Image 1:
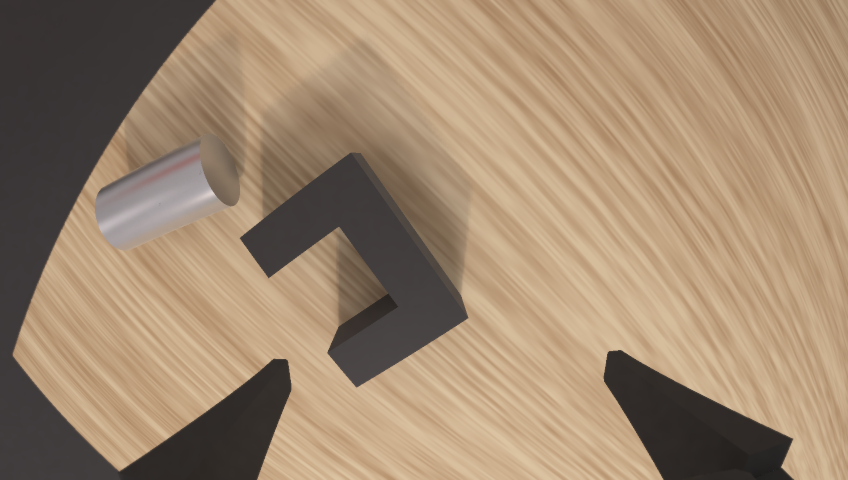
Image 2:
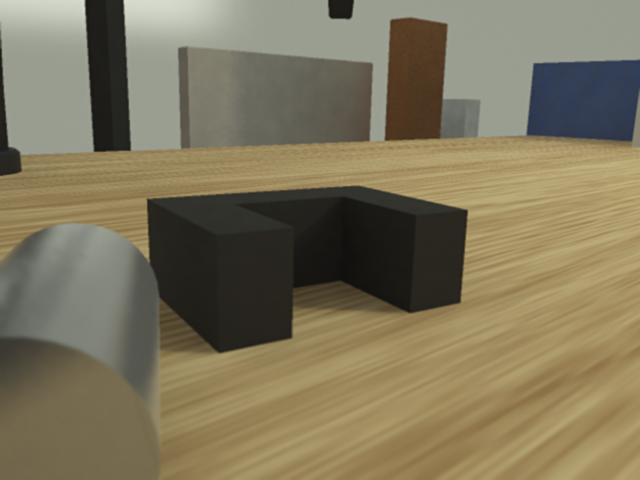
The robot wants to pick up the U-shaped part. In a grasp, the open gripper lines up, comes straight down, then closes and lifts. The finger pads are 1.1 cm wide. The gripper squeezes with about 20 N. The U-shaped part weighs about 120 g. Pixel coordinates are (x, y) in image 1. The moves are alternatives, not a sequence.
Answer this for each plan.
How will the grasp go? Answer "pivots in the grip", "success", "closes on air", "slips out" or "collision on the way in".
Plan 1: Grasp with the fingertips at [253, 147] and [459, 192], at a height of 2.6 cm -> slips out
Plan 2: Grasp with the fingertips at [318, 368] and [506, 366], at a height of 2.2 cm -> slips out
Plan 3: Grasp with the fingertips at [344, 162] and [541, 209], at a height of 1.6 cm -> collision on the way in
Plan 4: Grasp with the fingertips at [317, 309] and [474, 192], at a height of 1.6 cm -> success
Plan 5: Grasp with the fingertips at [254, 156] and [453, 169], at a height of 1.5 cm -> slips out
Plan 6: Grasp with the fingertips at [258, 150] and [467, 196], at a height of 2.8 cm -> slips out
